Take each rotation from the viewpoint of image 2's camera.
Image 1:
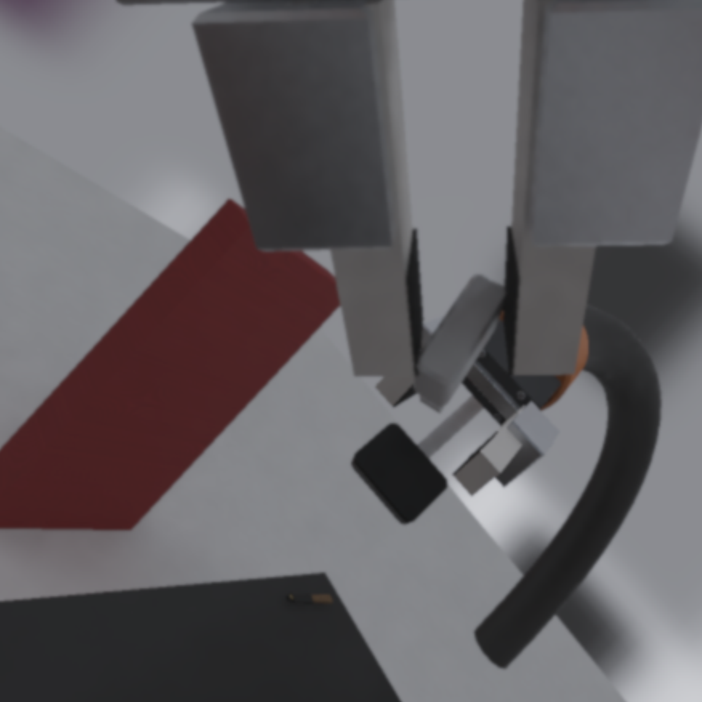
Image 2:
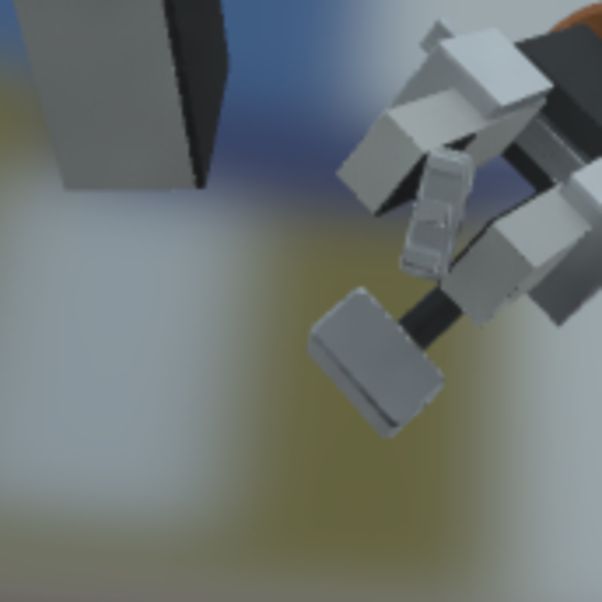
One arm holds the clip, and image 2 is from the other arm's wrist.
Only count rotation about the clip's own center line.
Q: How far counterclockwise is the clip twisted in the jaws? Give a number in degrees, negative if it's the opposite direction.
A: 31.5
